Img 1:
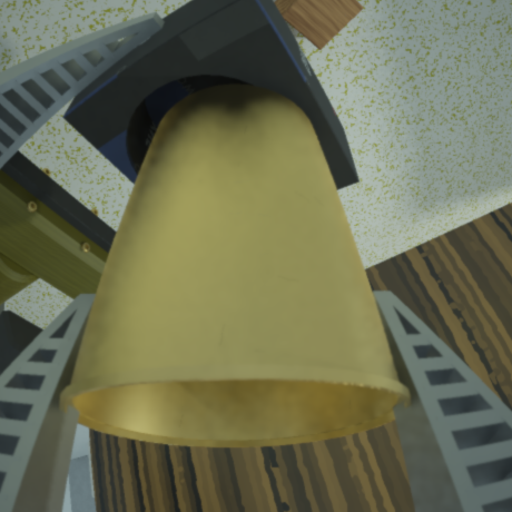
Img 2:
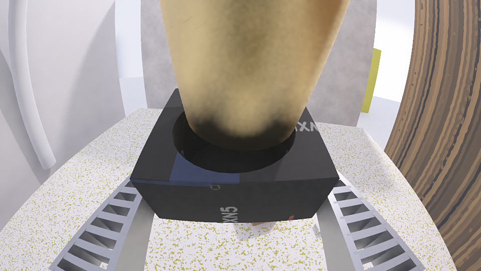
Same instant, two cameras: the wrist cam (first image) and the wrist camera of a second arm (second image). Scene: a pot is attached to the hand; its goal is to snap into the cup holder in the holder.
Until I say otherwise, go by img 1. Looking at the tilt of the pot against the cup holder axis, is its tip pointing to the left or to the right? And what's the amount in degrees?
1° left
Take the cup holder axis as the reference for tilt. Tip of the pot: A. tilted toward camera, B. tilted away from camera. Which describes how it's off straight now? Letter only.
A
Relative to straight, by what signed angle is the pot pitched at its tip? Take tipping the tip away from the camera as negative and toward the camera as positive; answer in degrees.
+4°
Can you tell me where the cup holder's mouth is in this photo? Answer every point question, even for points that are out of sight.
(209, 150)
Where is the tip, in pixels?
(235, 151)
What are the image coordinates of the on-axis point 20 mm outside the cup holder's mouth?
(205, 189)
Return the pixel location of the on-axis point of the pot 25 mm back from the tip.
(234, 208)
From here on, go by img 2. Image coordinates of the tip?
(241, 110)
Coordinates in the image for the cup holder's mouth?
(233, 123)
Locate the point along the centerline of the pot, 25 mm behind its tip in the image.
(246, 62)
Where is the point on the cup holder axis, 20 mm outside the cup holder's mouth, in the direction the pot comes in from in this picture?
(232, 84)
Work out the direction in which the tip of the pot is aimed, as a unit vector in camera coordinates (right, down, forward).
[-0.07, 0.73, 0.68]
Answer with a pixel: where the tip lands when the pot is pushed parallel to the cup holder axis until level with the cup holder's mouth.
(241, 113)
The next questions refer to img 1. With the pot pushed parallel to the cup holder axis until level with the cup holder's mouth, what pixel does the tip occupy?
(235, 147)
